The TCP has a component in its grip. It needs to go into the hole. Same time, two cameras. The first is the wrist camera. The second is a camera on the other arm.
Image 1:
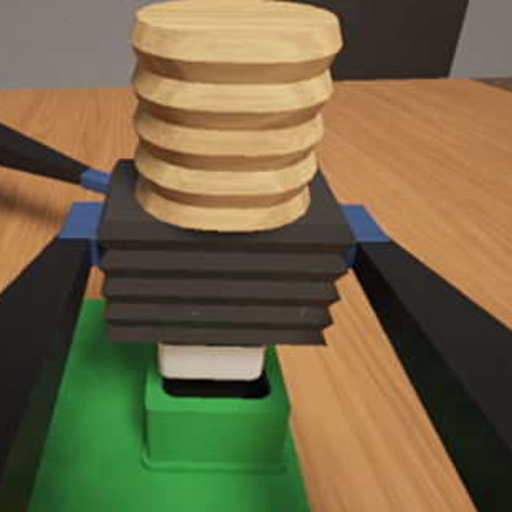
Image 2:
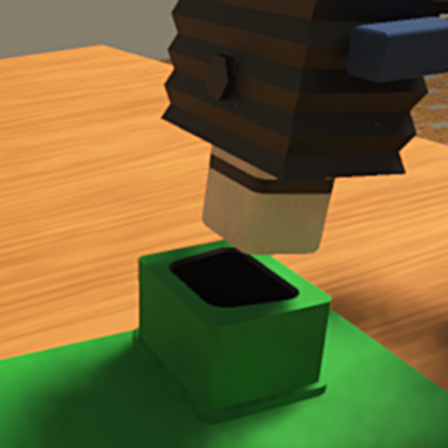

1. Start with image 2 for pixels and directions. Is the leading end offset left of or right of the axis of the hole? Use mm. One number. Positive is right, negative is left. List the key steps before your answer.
Leading end at (254, 235), hole at (228, 277)
Gap along the axis ≈ 12.0 mm
Pushed straight in, it lands at (251, 277)
Its miss has a component of 22.3 px right
Scale that way ≈ 3.86 px/mm
Offset = 22.3 / 3.86 = 5.8 mm
So: 5.8
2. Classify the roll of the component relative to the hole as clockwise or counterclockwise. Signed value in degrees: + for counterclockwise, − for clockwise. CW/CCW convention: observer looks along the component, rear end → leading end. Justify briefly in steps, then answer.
Across its leading end, its midline runs from (222, 237) to (286, 232)
Matched to the hole, that would run from (222, 237) to (286, 232)
So it's rolled about 0°
So: 0
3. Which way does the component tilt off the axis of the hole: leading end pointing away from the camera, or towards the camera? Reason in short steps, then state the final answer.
If it were straight, the component would be seen about 67° from end-on
It's seen about 71° from end-on
Its rear end leans 71 - 67 = 4° away from the camera, so its leading end points towards the camera
So: towards
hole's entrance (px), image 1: (214, 368)
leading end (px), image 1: (208, 352)
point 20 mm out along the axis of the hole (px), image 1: (217, 322)
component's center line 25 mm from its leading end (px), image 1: (212, 295)
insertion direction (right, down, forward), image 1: [0.01, 0.89, 0.45]
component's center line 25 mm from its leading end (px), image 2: (272, 135)
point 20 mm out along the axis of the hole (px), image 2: (233, 204)
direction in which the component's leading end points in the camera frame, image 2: [-0.05, 0.87, 0.50]
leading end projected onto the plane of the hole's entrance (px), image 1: (206, 379)
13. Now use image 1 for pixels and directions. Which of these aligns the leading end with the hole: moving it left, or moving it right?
right
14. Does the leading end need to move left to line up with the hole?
no
